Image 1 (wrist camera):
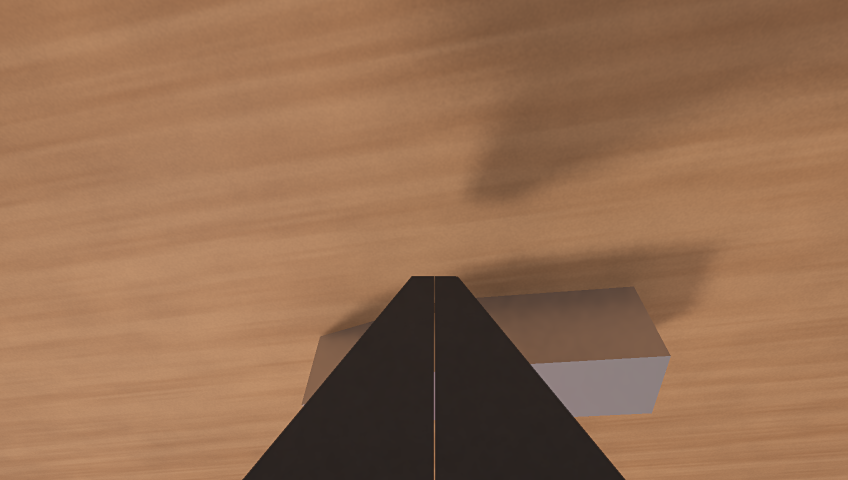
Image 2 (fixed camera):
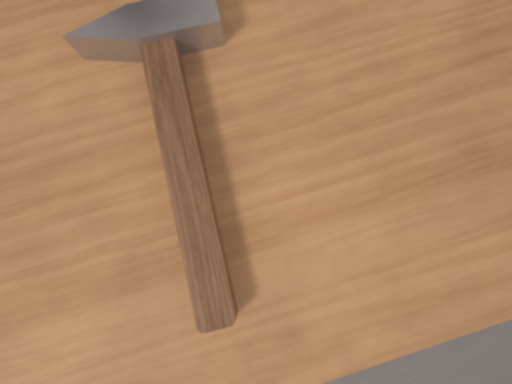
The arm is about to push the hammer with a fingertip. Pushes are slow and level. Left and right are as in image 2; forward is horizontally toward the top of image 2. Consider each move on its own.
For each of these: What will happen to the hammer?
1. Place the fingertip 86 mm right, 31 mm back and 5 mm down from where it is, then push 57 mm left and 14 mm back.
It slides along with almost no turn.
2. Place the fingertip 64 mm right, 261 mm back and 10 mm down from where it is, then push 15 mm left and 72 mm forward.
It slides along with almost no turn.
